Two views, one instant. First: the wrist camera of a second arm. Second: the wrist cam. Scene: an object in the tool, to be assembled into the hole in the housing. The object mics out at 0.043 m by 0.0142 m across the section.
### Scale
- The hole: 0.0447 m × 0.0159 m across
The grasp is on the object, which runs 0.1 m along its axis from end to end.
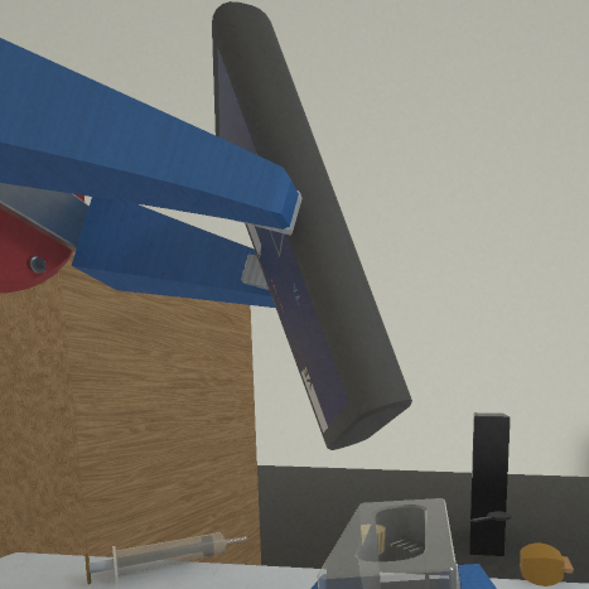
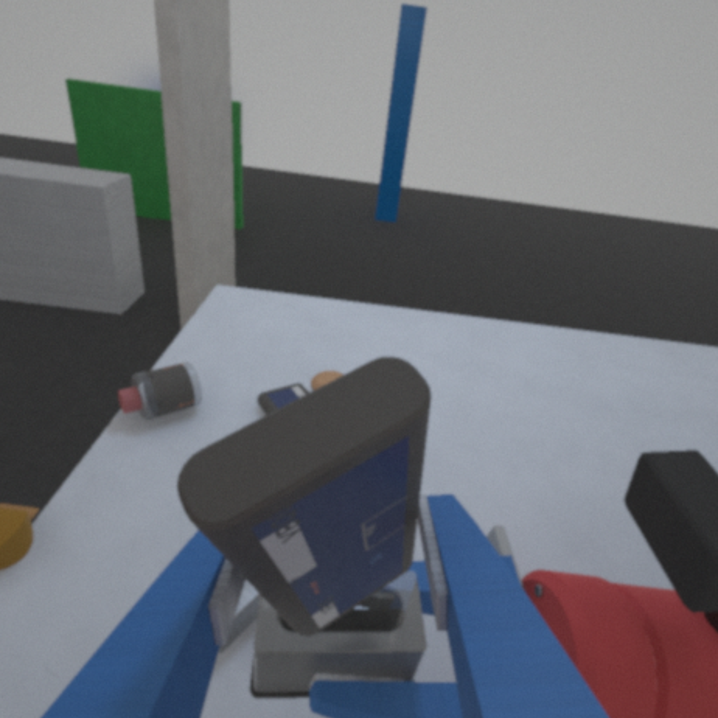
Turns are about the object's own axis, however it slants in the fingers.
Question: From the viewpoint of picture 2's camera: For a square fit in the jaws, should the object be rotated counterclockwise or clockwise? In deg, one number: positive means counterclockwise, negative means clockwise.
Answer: -28.9

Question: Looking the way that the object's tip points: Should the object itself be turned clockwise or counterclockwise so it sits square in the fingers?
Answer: clockwise

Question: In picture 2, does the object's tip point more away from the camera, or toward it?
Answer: away

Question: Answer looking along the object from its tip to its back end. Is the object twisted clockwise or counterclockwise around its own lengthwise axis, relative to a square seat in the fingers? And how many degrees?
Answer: clockwise, 28.9°
